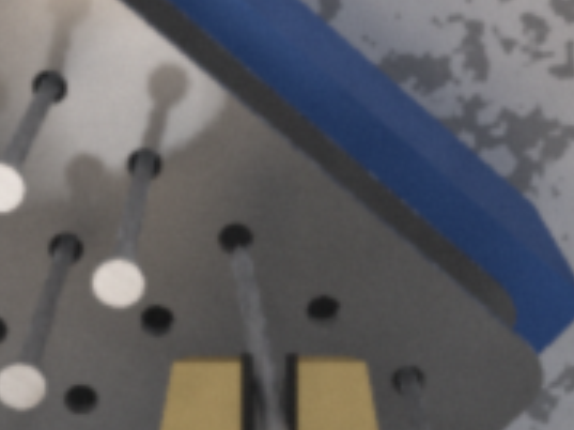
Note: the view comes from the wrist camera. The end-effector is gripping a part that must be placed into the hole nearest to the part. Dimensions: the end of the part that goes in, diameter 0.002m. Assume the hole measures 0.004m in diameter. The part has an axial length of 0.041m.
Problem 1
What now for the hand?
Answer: Swing the part's tail end 5 degrees left, pivoting on its tip. Move the part 1.1 mm farther from the camera. Then guide it straight in.
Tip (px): [238, 246]
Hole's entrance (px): [235, 239]
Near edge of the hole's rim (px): [235, 223]
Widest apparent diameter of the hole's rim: 35 px
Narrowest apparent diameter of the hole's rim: 32 px
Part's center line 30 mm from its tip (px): [268, 398]
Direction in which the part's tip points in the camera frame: [-0.11, -0.20, 0.97]
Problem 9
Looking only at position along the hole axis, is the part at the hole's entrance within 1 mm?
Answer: No
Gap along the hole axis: 4.1 mm
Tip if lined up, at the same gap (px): [235, 256]
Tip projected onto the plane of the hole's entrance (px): [238, 230]
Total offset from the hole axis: 1.2 mm
